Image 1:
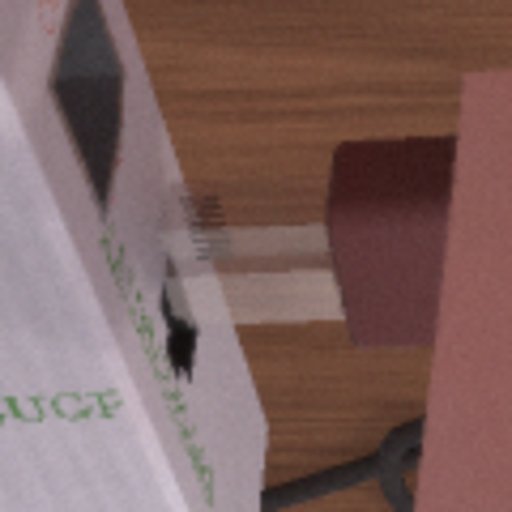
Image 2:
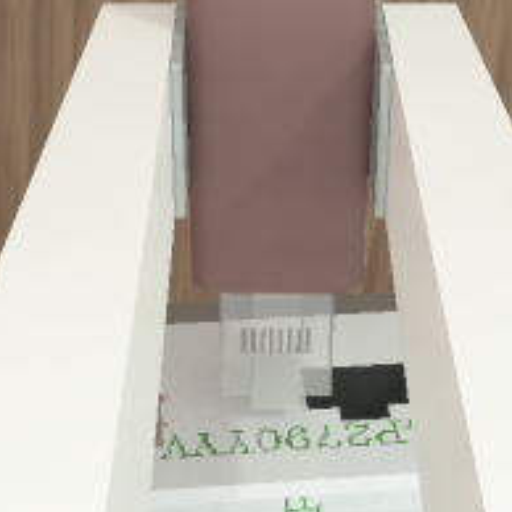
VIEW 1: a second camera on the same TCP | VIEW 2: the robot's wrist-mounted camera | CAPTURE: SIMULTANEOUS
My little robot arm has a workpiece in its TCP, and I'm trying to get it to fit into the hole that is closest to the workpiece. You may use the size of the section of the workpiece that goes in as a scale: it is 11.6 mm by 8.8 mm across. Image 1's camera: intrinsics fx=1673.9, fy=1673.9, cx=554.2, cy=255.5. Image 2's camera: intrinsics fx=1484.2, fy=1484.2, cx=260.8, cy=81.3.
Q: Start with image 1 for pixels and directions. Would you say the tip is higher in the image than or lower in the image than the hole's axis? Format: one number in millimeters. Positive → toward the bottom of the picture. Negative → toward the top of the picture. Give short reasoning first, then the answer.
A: Tip at (177, 255), hole at (179, 318)
Gap along the axis ≈ 2.0 mm
Pushed straight in, it lands at (155, 256)
Its miss has a component of 63.9 px toward the top of the picture
Scale that way ≈ 10.95 px/mm
Offset = 63.9 / 10.95 = 5.8 mm
=> -5.8
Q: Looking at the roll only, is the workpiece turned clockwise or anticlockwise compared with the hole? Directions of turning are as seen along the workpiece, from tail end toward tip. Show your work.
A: Across its tip, its midline runs from (162, 206) to (191, 300)
Matched to the hole, that would run from (161, 211) to (192, 296)
So it's rolled about 5° clockwise
=> clockwise
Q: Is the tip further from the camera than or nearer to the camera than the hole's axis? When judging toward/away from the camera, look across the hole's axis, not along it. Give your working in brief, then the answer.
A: Image 1: tip at (177, 255), hole at (179, 318)
Image 2: tip at (275, 376), hole at (358, 385)
Let g be the gap along the axis, d the offset away from image 1's camera, and s the offset downward in image 1
s ≈ -5.8 mm
In image 1 it looks 0.1 mm out along the axis: 0.97 g + 0.25 d = 0.1
In image 2 it looks -8.9 mm across the axis (right is positive): 0.63 d + 0.78 s = -8.9
Solving: g = 1.9 mm, d = -6.9 mm
=> nearer
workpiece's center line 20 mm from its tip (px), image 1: (400, 244)
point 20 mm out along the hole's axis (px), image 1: (392, 305)
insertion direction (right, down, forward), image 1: [-1.00, 0.07, 0.03]
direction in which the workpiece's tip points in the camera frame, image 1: [-1.00, 0.05, 0.04]
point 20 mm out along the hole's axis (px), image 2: (363, 231)
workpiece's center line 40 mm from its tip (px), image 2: (279, 46)
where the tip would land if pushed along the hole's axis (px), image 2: (275, 391)
